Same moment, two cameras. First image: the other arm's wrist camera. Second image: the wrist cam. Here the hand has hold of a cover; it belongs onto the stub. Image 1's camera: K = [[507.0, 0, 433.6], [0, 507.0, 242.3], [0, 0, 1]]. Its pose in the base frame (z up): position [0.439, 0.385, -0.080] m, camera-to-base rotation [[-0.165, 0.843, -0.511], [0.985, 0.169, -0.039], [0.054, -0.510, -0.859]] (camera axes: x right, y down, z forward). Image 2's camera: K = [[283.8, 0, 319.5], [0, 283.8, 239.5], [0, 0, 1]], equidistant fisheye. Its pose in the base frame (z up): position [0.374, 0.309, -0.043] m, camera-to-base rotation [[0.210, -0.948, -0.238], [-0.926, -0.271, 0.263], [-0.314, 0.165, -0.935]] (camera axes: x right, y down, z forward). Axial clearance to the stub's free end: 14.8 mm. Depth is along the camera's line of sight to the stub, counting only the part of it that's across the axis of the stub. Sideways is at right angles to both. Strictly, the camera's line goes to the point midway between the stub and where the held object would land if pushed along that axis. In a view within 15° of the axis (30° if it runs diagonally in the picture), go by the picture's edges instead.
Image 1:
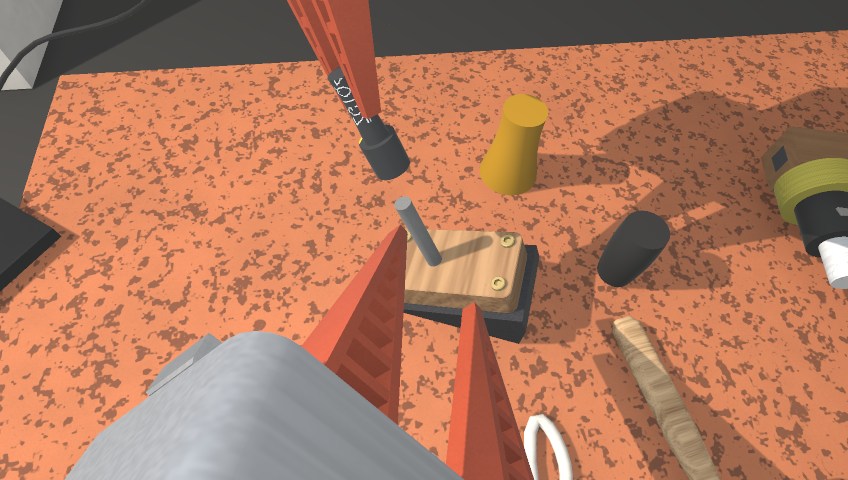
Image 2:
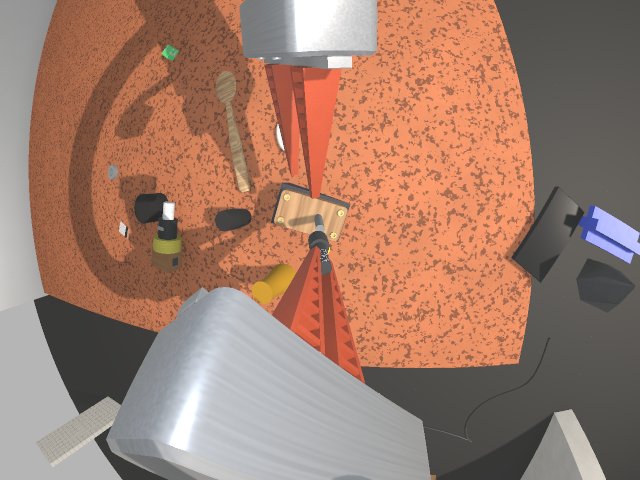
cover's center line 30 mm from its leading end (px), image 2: (322, 261)
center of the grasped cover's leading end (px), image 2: (317, 239)
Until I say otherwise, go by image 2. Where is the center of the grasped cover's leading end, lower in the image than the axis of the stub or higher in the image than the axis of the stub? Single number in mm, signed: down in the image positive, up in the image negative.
3.3
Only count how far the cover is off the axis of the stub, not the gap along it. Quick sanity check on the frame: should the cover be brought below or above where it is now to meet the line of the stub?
Above
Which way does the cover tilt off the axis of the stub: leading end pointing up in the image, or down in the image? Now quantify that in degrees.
up, 7.7 degrees
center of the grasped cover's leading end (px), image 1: (393, 168)
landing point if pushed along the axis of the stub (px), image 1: (408, 195)
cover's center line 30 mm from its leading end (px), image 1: (353, 94)
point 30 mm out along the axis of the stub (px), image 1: (369, 144)
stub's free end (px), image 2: (320, 229)
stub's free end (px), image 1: (402, 203)
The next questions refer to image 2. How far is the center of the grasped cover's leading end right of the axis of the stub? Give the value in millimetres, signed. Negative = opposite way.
-2.2
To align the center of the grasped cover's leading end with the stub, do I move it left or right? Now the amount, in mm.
right, 2.2 mm
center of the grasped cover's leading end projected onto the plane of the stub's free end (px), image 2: (317, 233)
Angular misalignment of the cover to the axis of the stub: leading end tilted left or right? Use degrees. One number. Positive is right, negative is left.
-3.3
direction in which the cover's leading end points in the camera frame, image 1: [0.36, 0.65, 0.67]
